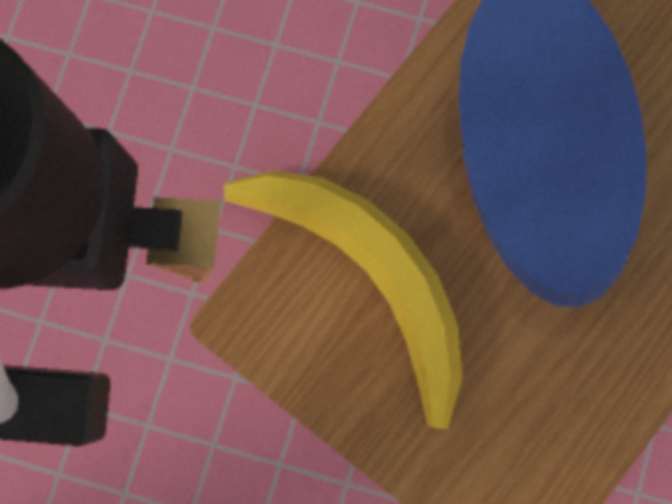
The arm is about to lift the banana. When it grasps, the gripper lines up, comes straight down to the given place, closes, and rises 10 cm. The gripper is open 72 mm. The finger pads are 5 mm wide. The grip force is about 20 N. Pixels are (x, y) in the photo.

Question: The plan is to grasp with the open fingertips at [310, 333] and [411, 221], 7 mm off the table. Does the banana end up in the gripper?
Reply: Yes
